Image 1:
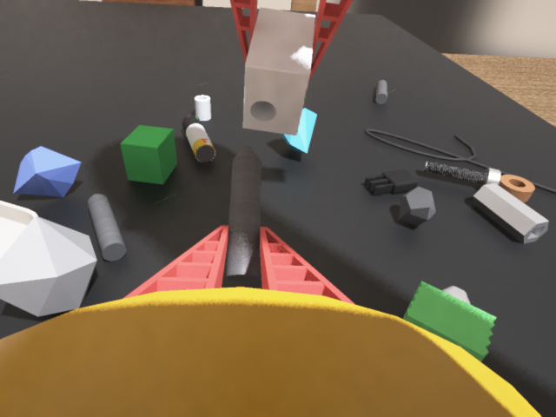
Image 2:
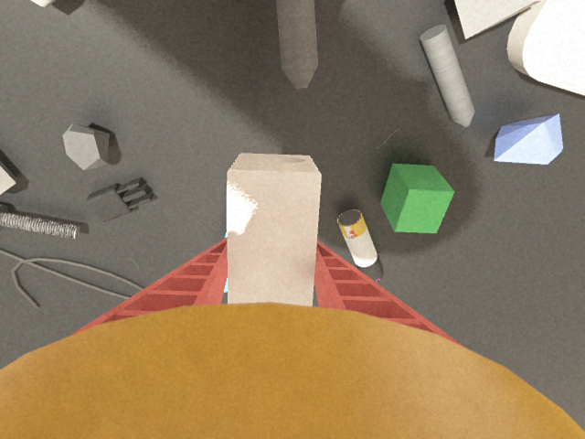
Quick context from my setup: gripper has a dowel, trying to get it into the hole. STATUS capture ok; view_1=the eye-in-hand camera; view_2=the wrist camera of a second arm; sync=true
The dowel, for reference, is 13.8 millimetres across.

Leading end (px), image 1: x=247, y=147
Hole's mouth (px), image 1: x=263, y=111
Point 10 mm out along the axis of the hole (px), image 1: x=260, y=124
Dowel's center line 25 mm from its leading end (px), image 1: x=245, y=193
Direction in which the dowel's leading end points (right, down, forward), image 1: [0.01, -0.91, 0.42]
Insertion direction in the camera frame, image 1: [0.12, -0.82, 0.56]
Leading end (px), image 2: x=301, y=88
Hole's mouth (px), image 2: x=287, y=159
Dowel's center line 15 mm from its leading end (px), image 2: x=298, y=47
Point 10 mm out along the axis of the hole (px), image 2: x=288, y=134
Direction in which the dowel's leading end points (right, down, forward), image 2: [0.08, 0.99, 0.13]
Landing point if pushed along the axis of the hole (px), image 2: x=297, y=160
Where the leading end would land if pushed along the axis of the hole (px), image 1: x=255, y=110

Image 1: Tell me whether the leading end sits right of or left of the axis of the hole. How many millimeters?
4 mm left

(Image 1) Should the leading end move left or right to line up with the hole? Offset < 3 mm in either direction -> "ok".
Right

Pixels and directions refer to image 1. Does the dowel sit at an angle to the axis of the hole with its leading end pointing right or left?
Left

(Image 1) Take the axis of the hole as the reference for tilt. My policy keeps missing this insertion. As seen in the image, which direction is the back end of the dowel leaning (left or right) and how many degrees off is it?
Right, 8 degrees

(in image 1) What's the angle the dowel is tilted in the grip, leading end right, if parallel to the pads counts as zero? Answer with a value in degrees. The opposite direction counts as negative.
0

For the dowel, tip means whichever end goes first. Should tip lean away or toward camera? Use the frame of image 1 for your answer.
away

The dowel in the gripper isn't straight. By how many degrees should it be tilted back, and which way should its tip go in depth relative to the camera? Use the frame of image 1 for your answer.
9°, tip away from the camera
